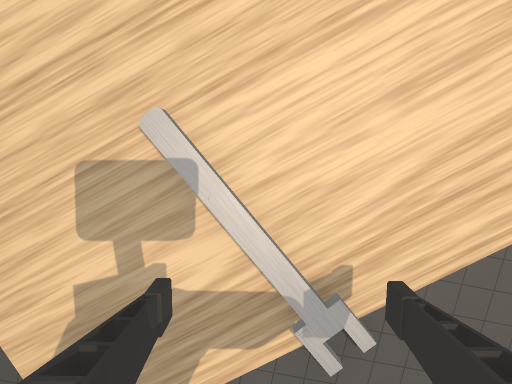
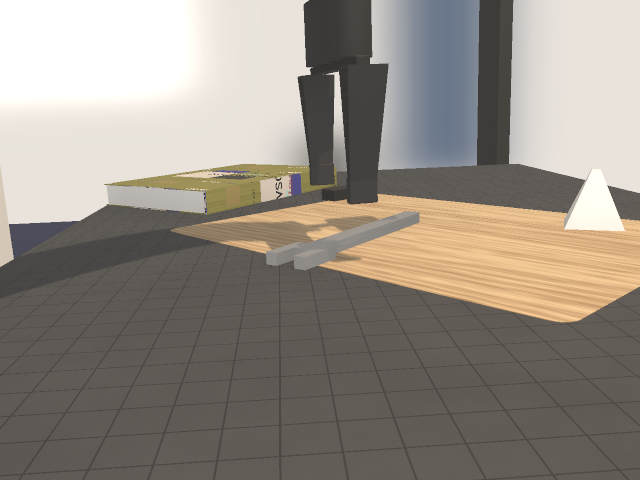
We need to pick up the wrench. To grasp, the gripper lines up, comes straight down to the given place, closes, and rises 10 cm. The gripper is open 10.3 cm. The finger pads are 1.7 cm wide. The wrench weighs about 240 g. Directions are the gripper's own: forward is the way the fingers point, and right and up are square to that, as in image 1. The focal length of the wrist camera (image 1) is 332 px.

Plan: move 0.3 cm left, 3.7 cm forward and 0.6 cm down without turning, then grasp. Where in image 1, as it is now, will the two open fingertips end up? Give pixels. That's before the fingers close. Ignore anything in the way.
(184, 279) and (357, 281)

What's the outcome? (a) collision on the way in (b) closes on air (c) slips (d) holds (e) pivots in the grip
d

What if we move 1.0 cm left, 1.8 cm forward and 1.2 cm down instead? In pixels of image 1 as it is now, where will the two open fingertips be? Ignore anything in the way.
(163, 303) and (353, 306)

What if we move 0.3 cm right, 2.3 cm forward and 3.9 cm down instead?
(189, 344) and (371, 347)
